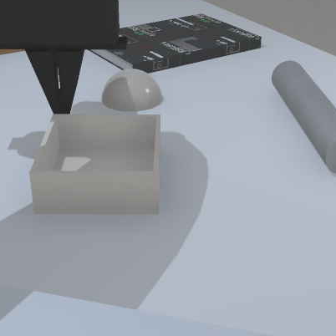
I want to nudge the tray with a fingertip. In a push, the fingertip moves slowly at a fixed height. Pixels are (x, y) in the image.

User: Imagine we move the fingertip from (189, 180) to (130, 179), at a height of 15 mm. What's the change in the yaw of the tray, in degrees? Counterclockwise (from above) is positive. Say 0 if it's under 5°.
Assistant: -14
